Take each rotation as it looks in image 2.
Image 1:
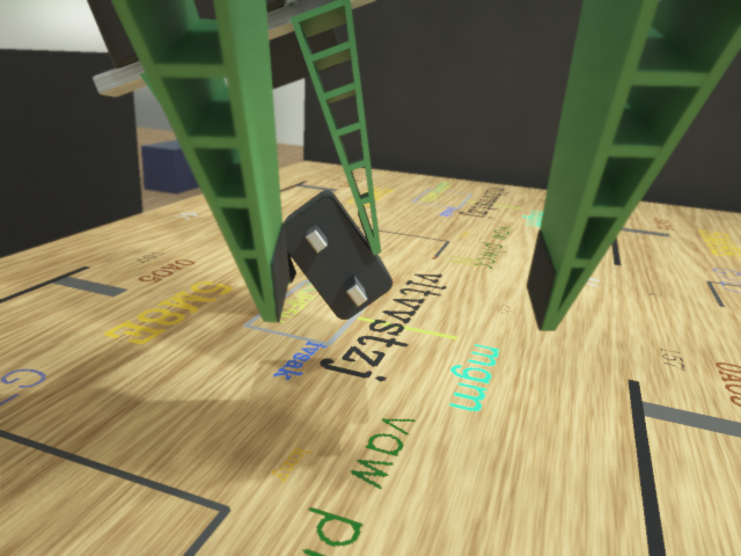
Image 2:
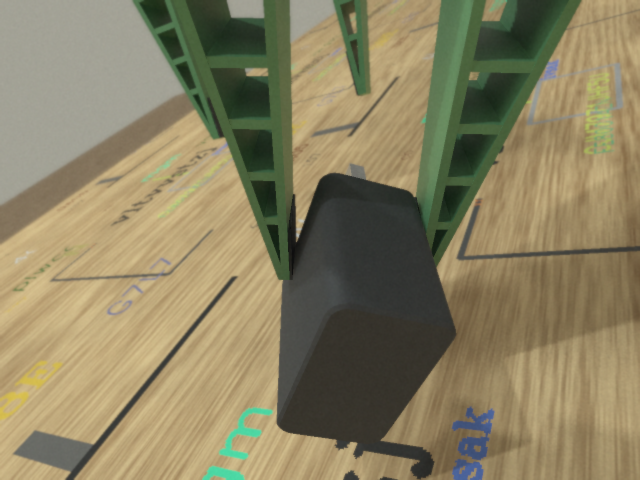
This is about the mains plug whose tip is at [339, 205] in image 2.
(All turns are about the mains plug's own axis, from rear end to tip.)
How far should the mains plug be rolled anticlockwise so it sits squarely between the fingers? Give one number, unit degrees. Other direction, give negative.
17
